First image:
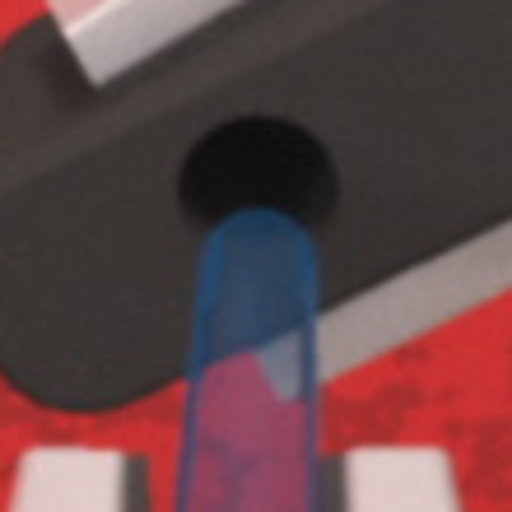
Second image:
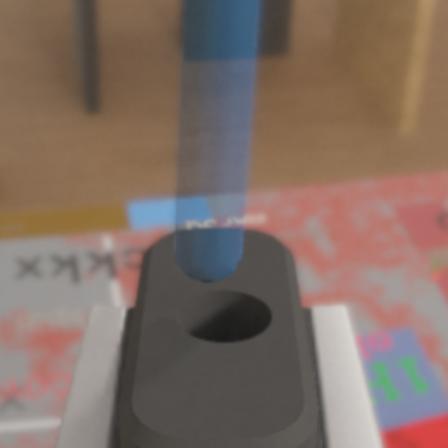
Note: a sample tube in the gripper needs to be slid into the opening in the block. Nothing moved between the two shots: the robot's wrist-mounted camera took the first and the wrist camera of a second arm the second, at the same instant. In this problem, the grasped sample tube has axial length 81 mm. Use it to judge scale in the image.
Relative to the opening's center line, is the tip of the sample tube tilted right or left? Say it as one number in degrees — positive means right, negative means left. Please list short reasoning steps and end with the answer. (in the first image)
Tip at [258, 248]
30 mm back along its center line: [250, 423]
If it were straight, that would be at [264, 443]
The difference has a component of 13.2 px left
At about 16.68 px/mm, that's 13.2 / 16.68 = 0.8 mm
Its rear end leans asin(0.8 / 30) = 2° that way, so its tip points right
=> +2
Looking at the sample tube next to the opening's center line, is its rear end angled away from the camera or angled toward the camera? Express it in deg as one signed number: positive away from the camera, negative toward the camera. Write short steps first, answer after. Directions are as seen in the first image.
If it were straight, the sample tube would be seen about 23° from end-on
It's seen about 21° from end-on
Its rear end leans 23 - 21 = 2° toward the camera, so its tip points away from the camera
=> -2
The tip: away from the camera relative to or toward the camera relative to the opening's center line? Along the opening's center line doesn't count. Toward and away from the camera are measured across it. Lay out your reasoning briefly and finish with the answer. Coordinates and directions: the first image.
The first image: tip at [258, 248], opening at [258, 190]
The second image: tip at [206, 277], opening at [224, 315]
Let g be the gap along the axis, d the offset away from the first image's camera, and s the offset to the right in the first image
s ≈ -0.1 mm
In the first image it looks 4.1 mm out along the axis: 0.37 g + 0.93 d = 4.1
In the second image it looks 4.8 mm out along the axis: 0.83 g + 0.24 d - 0.5 s = 4.8
Solving: g = 5.0 mm, d = 2.4 mm
=> Away
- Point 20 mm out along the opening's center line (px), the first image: [261, 304]
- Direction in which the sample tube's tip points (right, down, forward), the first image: [0.03, -0.21, 0.98]
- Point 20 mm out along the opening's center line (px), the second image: [224, 169]
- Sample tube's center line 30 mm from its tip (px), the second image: [219, 40]
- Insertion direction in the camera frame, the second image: [0.00, 0.94, 0.33]
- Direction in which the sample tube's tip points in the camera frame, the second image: [-0.05, 0.94, 0.33]
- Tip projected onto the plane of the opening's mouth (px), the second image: [206, 310]
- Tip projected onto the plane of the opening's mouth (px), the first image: [258, 222]
